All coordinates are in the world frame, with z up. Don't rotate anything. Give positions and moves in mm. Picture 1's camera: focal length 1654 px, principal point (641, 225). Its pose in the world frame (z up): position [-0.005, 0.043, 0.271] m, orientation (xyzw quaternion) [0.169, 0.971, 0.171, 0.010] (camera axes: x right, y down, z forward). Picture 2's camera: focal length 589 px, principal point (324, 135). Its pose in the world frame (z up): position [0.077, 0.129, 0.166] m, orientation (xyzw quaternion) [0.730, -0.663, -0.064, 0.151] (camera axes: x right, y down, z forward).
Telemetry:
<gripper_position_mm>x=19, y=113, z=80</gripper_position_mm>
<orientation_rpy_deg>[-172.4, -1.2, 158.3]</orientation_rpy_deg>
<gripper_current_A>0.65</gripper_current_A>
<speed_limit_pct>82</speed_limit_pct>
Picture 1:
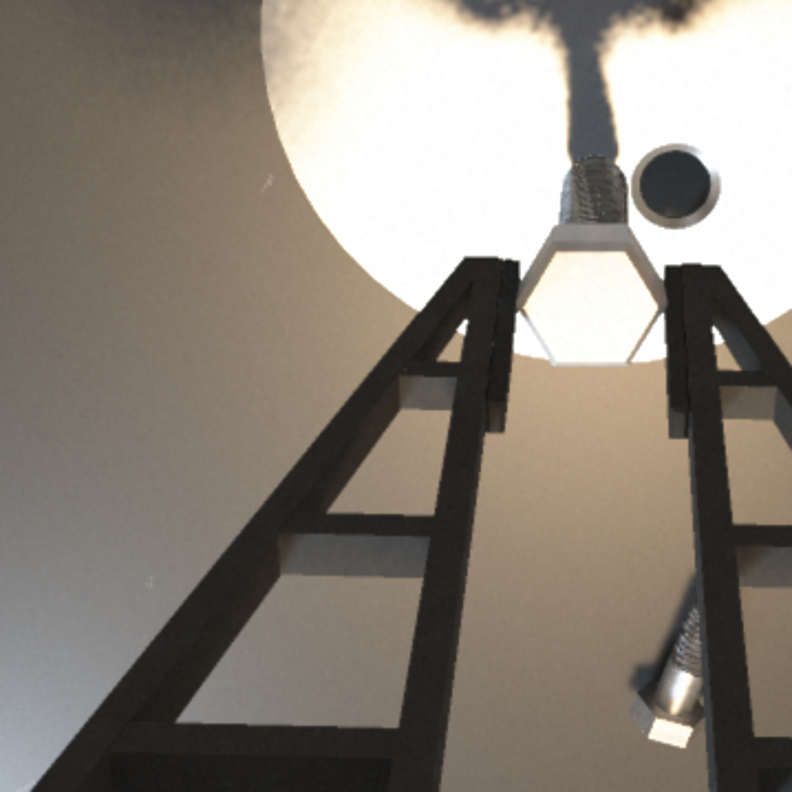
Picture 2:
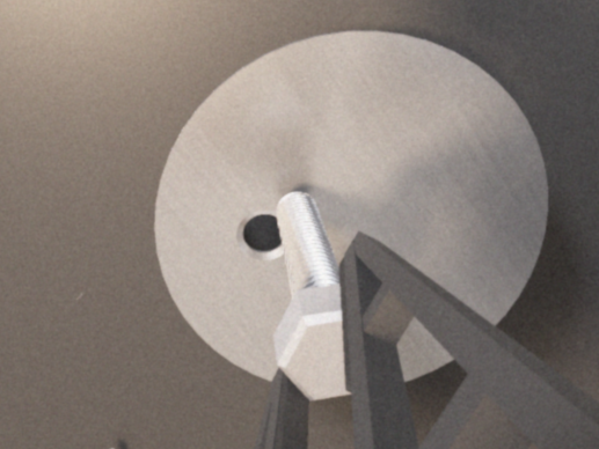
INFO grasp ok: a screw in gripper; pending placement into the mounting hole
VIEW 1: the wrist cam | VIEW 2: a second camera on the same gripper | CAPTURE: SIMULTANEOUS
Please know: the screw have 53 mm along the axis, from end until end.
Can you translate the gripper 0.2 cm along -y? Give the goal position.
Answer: x=19, y=111, z=80
